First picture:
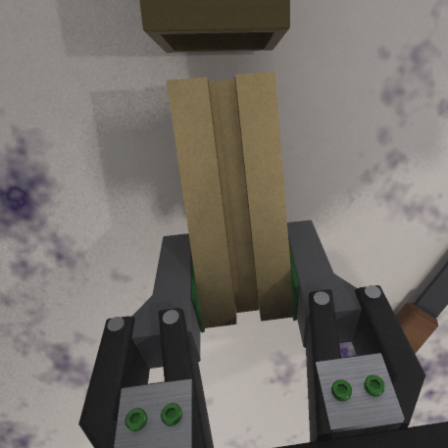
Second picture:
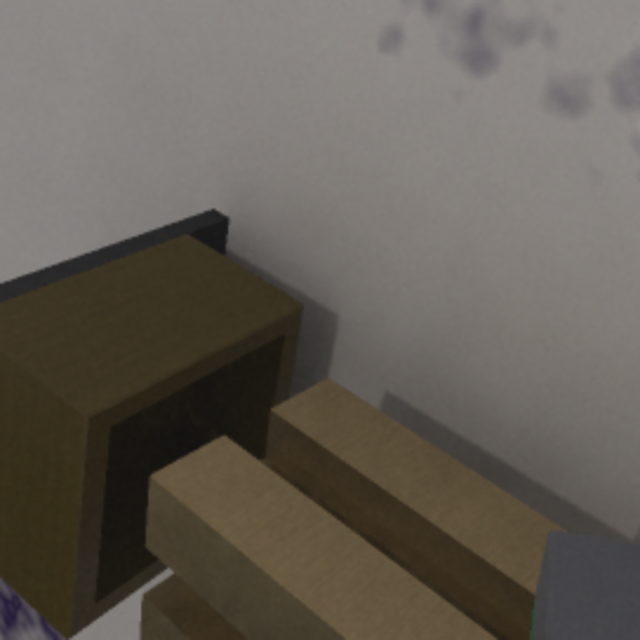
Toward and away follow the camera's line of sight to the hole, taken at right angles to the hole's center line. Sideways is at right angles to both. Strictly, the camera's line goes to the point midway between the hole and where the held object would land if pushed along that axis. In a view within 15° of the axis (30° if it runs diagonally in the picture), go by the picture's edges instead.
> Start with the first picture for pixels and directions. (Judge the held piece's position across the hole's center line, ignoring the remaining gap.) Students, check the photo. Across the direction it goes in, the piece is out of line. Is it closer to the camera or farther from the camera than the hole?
Closer

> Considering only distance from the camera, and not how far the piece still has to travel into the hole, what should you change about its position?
Move it farther from the camera

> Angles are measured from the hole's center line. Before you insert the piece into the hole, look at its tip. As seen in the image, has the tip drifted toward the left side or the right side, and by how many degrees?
The left side, 3 degrees

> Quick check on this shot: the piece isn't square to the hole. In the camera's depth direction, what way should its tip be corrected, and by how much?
Toward the camera, 4°
